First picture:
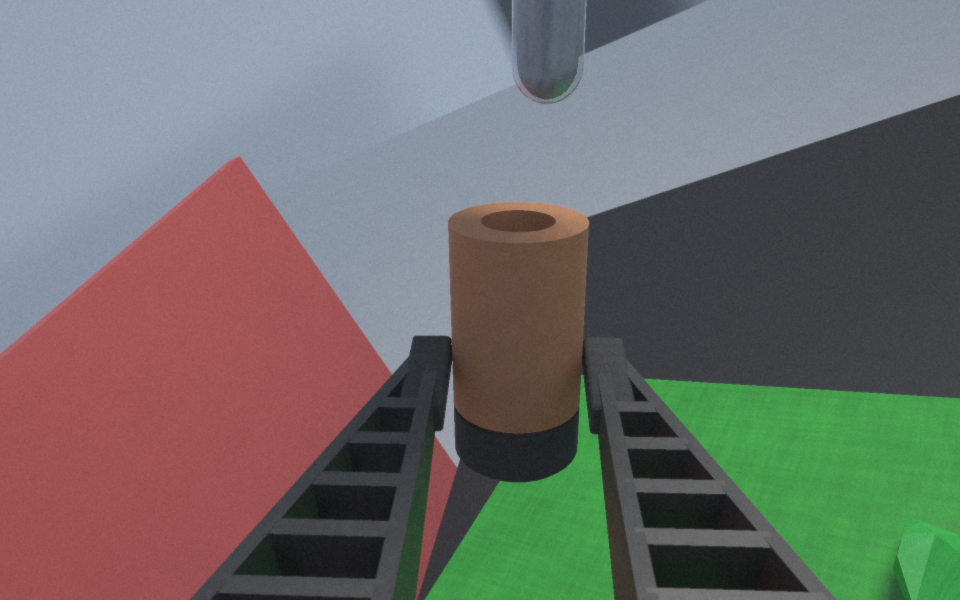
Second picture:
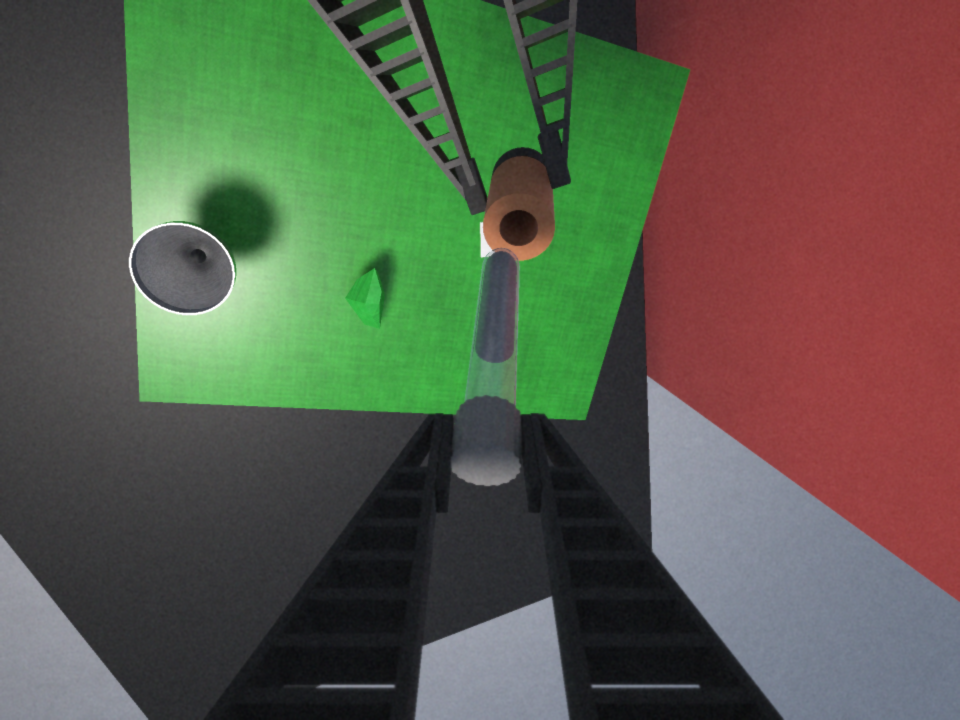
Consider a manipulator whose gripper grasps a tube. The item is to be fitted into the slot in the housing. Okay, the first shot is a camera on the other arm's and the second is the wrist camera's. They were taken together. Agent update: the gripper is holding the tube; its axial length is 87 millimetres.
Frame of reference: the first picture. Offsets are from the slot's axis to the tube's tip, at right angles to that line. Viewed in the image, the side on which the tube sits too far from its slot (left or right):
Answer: Right
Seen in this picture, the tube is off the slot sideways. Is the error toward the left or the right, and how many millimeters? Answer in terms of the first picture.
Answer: Toward the right, 4.9 mm
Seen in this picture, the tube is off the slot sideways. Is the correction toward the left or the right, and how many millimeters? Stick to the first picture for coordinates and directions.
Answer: Toward the left, 4.9 mm
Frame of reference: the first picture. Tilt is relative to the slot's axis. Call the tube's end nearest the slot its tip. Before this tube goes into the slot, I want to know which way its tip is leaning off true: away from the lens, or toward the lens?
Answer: Toward the lens
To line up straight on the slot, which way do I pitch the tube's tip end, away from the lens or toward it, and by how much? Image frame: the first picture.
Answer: Away from the lens, 2°
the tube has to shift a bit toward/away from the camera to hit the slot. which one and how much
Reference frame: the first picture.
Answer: away, 1.5 mm
